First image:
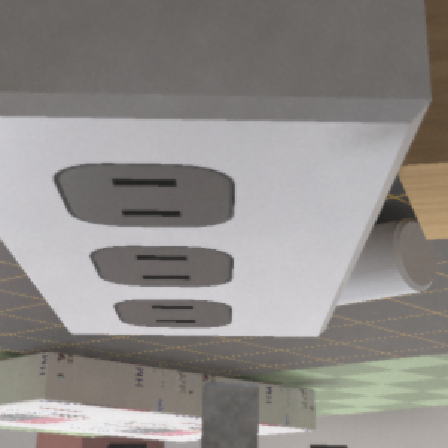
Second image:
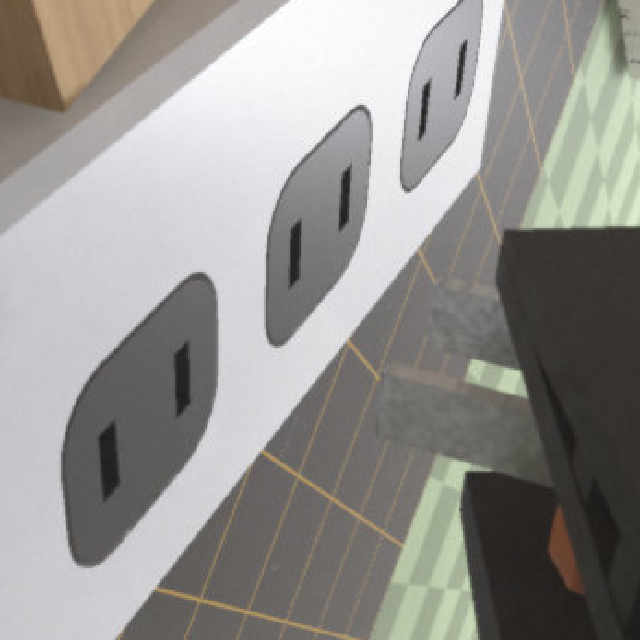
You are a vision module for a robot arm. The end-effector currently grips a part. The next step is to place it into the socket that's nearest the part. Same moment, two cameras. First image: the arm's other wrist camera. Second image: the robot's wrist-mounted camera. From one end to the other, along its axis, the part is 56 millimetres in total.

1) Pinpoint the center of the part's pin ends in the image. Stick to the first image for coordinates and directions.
(231, 387)
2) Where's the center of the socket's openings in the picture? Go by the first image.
(147, 198)
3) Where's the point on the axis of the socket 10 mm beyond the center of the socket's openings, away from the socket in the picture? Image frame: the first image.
(143, 281)
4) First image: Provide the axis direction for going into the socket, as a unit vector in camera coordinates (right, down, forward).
[0.01, -0.89, 0.46]
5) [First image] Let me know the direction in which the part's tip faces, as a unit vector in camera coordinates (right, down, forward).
[0.02, -0.91, 0.41]
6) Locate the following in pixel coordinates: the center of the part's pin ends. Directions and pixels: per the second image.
(406, 353)
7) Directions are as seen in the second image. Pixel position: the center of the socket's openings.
(147, 419)
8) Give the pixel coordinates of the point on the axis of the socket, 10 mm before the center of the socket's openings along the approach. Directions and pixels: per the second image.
(248, 454)
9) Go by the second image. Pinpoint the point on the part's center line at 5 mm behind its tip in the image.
(468, 369)
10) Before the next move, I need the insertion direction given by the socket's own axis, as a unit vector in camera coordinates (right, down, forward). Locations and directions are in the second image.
[-0.87, -0.30, 0.39]
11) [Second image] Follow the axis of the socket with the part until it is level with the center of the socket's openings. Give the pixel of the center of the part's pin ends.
(177, 285)
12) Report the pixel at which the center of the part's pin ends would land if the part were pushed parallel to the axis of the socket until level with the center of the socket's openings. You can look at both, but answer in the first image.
(234, 213)
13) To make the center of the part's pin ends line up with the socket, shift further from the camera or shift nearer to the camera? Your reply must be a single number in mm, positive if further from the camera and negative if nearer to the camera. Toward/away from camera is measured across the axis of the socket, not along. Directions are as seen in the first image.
-6
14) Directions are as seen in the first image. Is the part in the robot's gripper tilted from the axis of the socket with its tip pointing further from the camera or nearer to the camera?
Nearer
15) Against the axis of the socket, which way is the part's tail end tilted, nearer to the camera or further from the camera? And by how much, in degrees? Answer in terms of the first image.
Further, 3.2 degrees
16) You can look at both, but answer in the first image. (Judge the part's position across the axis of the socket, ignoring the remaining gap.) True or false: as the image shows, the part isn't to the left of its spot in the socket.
True
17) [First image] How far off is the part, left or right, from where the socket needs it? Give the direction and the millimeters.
11 mm right
